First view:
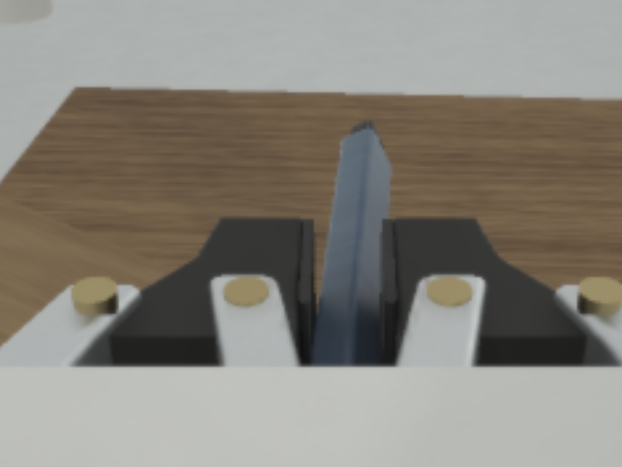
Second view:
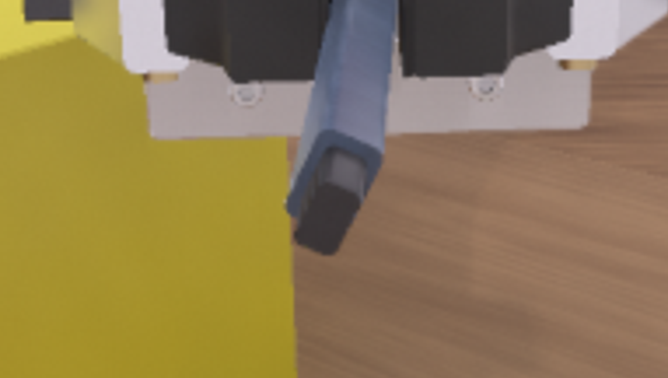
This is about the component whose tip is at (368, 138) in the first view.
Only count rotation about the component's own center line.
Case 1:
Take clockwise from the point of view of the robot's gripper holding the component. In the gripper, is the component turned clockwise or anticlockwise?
Anticlockwise
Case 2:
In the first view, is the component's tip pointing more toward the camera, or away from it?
Away
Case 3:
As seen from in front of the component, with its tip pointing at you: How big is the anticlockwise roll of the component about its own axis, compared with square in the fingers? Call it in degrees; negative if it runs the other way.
-25
